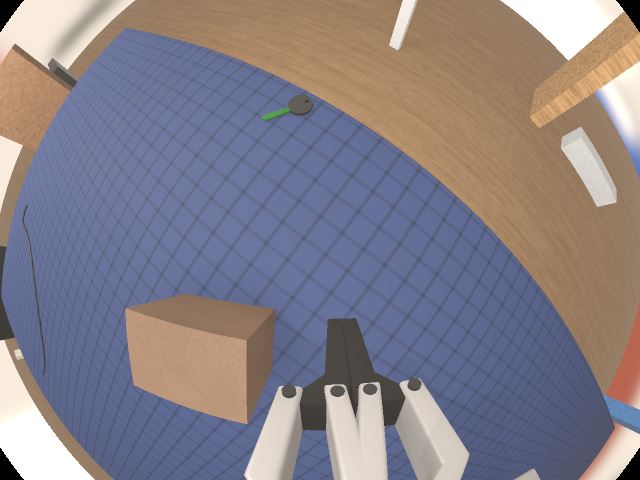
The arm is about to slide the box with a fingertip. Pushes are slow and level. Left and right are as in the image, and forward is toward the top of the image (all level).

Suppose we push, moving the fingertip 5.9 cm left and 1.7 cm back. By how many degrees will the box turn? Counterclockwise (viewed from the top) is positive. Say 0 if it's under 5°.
0
